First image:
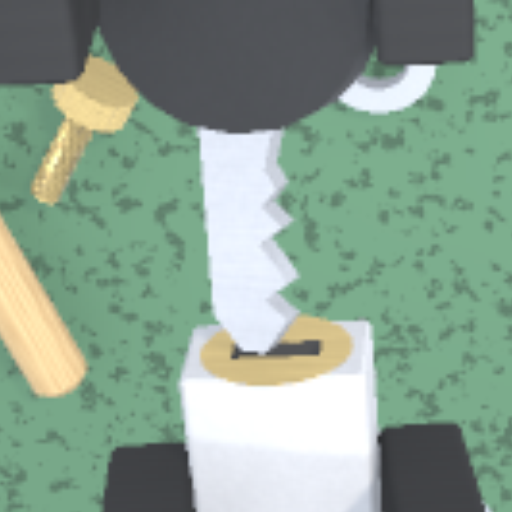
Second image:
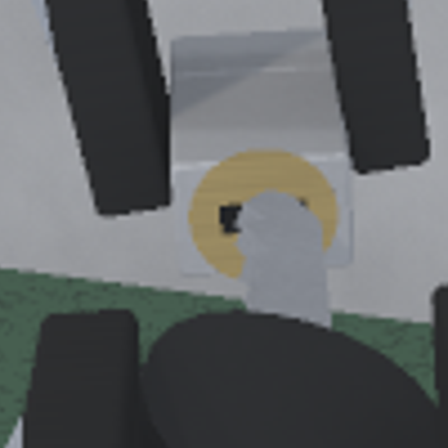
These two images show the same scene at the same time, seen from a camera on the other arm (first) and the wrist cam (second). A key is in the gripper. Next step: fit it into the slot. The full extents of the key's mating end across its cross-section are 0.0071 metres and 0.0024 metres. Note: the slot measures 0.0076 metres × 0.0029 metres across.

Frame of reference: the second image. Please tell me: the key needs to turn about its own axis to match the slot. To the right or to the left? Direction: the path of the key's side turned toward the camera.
left
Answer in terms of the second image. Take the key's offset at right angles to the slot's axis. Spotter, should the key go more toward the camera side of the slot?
No
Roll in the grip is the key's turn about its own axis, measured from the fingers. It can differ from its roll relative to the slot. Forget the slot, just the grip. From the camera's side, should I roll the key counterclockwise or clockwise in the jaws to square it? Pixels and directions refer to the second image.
counterclockwise
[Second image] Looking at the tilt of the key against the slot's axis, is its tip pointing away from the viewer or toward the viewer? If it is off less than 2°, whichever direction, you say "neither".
toward
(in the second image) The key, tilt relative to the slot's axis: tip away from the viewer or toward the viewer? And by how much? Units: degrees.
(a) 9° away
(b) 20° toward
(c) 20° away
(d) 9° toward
d
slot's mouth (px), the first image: [276, 349]
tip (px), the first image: [260, 347]
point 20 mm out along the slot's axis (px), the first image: [255, 128]
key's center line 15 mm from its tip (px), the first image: [247, 173]
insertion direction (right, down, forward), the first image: [0.09, 0.85, 0.52]
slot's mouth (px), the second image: [263, 217]
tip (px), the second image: [275, 202]
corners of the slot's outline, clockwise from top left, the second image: [219, 205], [306, 199], [307, 229], [221, 234]
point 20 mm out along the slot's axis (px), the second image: [273, 326]
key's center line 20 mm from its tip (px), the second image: [286, 343]
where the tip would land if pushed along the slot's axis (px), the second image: [275, 196]
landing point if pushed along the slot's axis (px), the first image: [261, 360]
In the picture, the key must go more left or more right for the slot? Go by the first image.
More right
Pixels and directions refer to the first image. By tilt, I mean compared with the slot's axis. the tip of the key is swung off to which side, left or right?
left
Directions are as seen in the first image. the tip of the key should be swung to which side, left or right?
right
